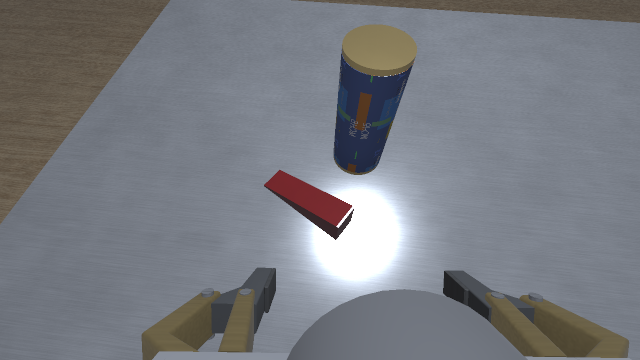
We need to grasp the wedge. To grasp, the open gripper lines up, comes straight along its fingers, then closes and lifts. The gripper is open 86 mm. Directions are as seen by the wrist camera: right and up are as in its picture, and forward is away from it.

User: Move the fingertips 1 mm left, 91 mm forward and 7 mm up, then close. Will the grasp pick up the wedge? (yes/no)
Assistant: no

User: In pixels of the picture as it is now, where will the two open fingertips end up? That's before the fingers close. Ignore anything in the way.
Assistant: [292, 232] and [392, 233]

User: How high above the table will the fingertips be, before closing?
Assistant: 30 mm
